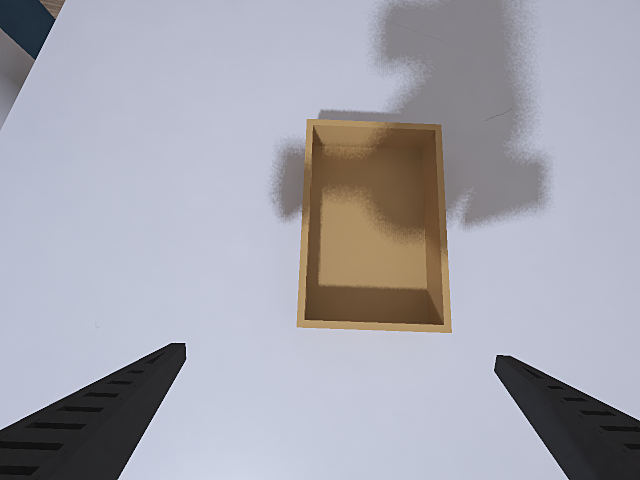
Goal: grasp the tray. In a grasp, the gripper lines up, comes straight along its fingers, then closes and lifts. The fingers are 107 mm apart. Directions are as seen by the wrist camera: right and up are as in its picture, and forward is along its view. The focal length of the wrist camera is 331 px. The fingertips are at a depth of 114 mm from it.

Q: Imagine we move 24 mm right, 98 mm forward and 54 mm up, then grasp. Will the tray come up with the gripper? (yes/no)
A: yes

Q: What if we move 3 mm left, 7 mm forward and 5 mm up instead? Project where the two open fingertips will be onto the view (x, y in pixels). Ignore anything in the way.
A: (185, 332) and (478, 343)

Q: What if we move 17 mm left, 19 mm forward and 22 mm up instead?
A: (162, 279) and (427, 290)

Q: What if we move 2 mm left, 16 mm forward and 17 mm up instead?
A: (197, 293) and (468, 304)
